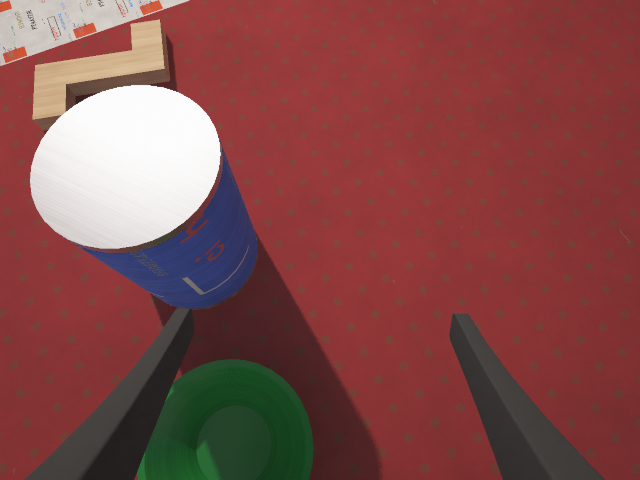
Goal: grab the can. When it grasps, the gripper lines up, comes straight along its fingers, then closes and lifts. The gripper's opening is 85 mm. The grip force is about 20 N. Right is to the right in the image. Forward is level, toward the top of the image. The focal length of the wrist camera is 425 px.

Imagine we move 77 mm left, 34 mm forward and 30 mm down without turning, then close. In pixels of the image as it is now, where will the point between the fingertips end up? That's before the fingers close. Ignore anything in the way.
(139, 253)

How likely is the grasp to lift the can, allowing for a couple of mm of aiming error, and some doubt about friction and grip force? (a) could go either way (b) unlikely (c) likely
b

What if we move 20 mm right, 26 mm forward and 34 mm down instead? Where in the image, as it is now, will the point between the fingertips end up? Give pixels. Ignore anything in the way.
(367, 274)

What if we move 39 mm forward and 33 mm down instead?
(321, 246)

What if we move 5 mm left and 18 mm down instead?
(309, 330)

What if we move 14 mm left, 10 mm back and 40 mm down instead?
(287, 364)

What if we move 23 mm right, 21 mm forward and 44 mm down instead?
(373, 293)

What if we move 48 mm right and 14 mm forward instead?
(463, 281)

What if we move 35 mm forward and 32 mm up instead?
(321, 179)
